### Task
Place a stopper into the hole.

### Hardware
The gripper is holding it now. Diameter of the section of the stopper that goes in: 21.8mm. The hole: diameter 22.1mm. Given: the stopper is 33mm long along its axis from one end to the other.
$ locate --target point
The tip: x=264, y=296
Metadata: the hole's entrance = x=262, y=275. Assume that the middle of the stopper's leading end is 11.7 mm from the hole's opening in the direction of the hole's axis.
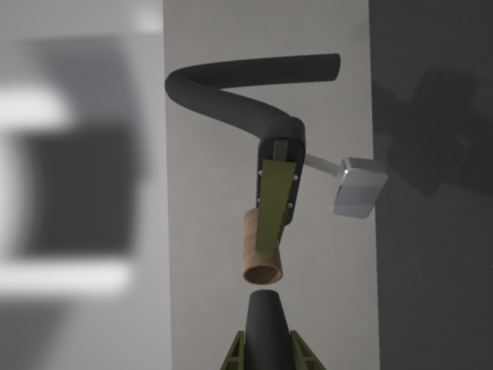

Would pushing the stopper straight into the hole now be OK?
Yes. It's lined up and straight, so slide it straight in.
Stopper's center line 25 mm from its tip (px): x=268, y=354
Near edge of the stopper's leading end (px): x=263, y=289
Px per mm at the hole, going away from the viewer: 0.8
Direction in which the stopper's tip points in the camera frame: [0.00, -0.61, 0.79]
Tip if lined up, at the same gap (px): x=264, y=296
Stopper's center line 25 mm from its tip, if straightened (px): x=268, y=354
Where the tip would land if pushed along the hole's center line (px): x=262, y=275
